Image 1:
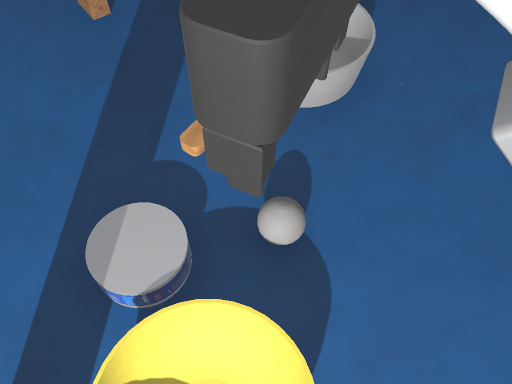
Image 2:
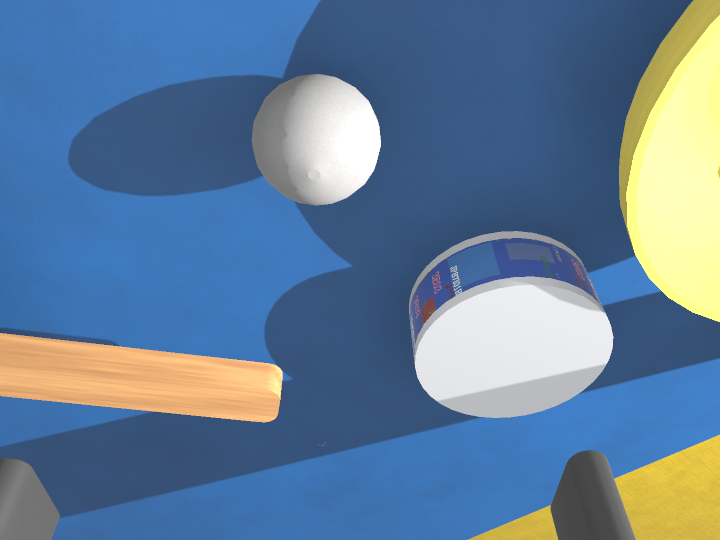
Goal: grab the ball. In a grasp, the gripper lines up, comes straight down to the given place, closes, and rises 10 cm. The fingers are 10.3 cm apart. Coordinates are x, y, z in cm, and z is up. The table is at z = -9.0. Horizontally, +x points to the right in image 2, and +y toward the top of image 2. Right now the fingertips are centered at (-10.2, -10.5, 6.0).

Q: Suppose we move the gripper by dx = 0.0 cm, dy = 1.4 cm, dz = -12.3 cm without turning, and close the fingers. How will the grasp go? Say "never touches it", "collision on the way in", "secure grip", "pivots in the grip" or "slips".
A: secure grip

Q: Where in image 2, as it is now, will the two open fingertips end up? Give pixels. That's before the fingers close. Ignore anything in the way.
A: (166, 131) and (473, 129)
